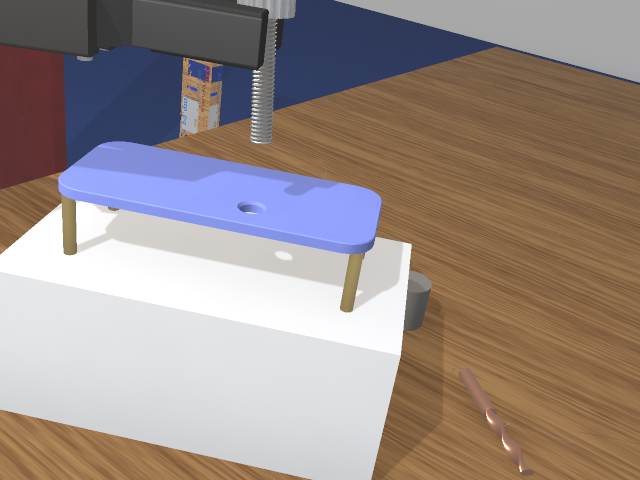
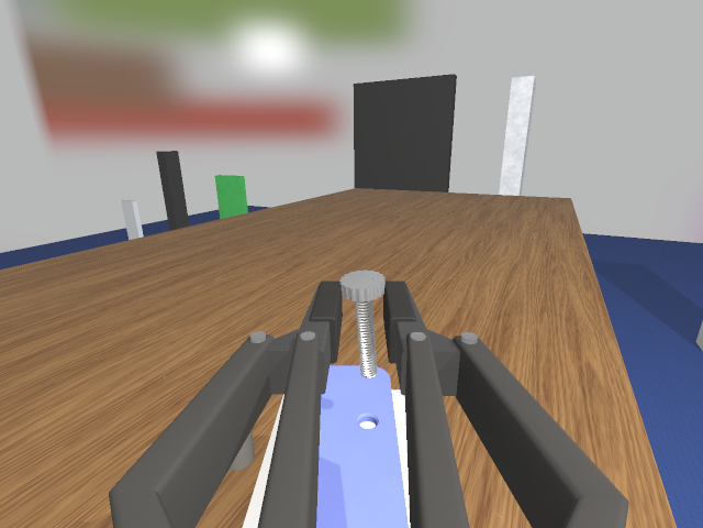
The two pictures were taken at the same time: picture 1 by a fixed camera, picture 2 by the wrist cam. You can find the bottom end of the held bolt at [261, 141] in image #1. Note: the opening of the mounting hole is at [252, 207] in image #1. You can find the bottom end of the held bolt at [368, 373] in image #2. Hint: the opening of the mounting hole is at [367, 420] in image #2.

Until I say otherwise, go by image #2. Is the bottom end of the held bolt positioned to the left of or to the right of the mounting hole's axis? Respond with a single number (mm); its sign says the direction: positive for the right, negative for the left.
+0.5

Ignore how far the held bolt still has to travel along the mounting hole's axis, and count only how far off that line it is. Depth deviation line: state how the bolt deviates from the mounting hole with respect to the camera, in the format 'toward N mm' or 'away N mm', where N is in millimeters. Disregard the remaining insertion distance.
away 0.9 mm

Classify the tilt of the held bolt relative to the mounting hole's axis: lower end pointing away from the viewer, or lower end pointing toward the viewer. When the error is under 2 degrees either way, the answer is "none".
away

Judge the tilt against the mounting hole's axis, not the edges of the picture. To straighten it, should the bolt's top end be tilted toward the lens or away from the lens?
Away from the lens, 4.6 degrees.

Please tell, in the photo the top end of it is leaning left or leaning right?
left

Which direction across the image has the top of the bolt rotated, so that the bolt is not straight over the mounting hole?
Left
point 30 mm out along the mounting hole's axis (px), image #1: [260, 131]
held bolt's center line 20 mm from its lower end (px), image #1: [263, 85]
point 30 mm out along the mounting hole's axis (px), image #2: [367, 368]
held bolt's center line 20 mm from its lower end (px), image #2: [366, 337]
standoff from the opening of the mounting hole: 26.6 mm
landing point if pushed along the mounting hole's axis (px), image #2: [368, 419]
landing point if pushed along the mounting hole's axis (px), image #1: [254, 208]
